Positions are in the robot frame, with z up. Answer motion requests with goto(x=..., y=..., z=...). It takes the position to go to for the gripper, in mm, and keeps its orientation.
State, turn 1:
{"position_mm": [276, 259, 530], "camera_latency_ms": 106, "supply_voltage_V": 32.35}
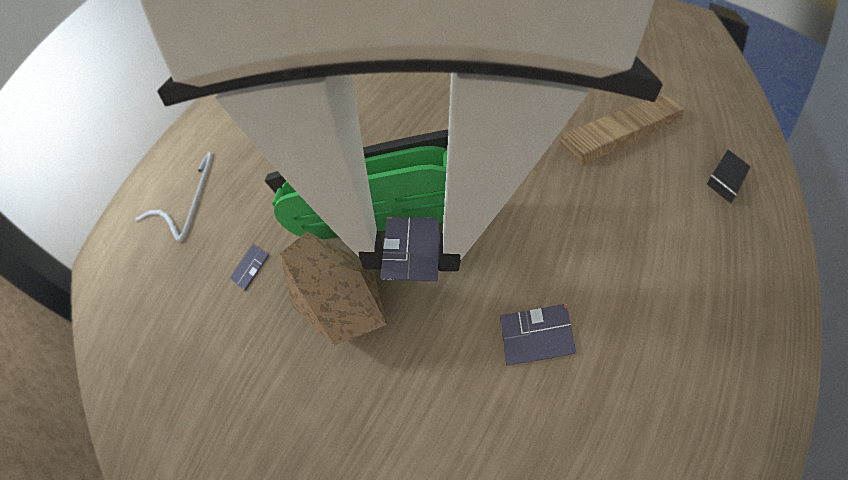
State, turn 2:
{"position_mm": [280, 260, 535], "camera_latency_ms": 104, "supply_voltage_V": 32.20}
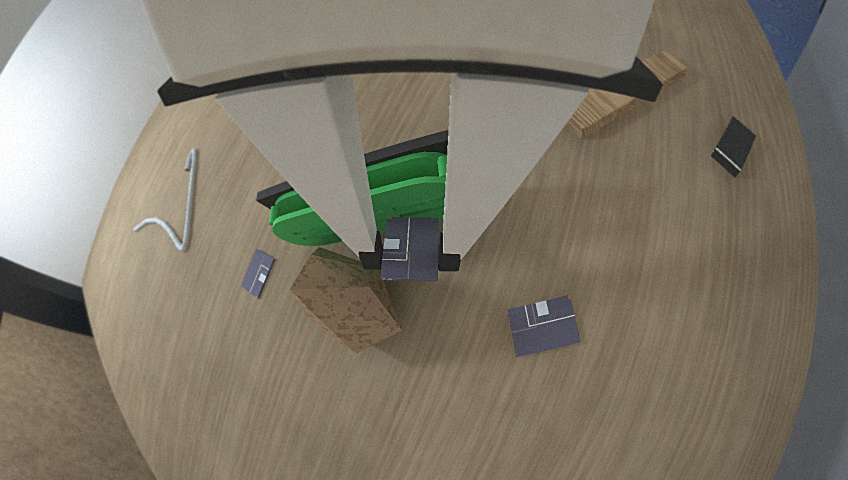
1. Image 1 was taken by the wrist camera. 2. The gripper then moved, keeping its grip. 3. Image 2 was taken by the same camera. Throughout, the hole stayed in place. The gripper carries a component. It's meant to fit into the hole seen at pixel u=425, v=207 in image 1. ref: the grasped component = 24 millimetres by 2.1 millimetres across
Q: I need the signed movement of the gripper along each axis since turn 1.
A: [4, 1, 5]
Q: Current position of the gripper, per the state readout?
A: [280, 260, 535]
